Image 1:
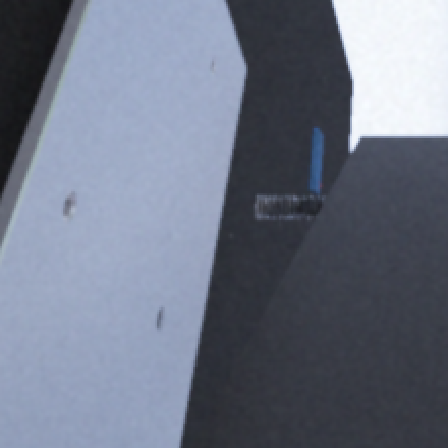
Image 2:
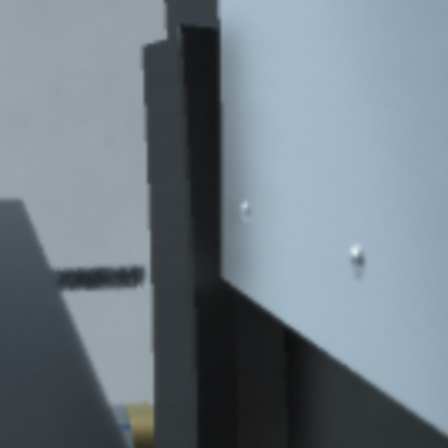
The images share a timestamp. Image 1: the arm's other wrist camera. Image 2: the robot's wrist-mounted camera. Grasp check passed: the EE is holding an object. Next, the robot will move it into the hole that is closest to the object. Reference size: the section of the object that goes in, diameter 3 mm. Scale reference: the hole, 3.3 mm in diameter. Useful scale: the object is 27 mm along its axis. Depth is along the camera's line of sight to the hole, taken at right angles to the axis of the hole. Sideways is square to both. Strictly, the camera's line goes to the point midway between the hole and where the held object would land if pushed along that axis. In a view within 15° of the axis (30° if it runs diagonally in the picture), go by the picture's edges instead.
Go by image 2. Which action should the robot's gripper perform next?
It's lined up and straight, so push it straight in.
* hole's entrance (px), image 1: [70, 206]
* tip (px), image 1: [257, 207]
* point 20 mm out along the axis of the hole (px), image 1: [214, 206]
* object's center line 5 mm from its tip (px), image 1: [293, 207]
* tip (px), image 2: [144, 276]
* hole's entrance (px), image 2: [357, 261]
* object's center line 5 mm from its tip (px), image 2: [101, 278]
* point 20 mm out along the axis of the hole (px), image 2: [195, 273]
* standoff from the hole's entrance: 25.9 mm
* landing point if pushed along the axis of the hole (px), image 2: [357, 262]
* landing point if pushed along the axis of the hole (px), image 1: [69, 207]
